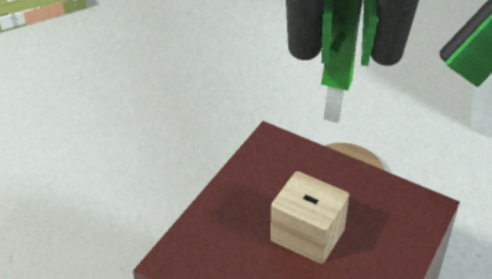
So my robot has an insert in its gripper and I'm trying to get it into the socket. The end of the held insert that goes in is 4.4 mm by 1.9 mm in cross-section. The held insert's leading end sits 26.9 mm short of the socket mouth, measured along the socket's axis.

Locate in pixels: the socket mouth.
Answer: (310, 199)
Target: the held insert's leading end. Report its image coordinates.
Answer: (331, 119)
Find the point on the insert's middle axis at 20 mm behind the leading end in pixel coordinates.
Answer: (340, 58)
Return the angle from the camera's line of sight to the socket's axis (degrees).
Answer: 40.4
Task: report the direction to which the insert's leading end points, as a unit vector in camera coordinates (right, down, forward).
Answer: [-0.12, 0.83, 0.55]
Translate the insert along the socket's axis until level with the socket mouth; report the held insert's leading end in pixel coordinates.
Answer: (324, 185)
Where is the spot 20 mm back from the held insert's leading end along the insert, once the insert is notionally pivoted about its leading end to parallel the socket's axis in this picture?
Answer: (337, 62)
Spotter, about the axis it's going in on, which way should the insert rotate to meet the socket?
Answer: Clockwise
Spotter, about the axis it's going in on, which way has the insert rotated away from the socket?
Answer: Counterclockwise
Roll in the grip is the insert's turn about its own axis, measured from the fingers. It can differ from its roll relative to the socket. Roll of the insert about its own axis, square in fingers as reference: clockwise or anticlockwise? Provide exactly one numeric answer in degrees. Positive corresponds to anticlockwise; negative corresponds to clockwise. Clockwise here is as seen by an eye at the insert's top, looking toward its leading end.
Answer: -13.1
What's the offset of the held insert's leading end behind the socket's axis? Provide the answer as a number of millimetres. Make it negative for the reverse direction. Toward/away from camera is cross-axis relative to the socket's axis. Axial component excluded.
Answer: 5.9
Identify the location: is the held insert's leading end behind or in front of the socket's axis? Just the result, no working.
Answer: Behind
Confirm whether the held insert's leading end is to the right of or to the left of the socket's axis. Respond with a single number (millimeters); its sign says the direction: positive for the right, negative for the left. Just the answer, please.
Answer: 3.7
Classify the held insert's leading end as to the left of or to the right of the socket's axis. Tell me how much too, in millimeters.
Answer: 3.7 mm right
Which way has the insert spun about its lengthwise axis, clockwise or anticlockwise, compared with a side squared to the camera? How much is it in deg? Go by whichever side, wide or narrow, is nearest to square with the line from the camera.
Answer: 10.0° clockwise
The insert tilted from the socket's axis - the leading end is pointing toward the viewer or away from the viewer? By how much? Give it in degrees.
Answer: 6.2° toward
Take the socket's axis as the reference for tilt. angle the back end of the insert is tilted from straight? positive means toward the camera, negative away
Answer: -6.2°
